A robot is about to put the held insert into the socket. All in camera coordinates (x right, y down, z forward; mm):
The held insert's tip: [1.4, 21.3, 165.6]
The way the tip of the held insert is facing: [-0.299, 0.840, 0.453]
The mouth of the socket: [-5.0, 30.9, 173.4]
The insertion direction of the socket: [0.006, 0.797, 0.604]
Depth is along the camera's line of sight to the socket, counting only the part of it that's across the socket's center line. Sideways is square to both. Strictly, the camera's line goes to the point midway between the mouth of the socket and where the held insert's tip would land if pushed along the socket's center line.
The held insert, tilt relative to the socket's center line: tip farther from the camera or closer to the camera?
Closer

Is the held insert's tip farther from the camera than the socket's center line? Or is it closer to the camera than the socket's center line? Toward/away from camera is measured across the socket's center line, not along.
Closer

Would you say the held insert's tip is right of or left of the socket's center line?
Right

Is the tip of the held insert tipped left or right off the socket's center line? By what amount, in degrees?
17.9° left
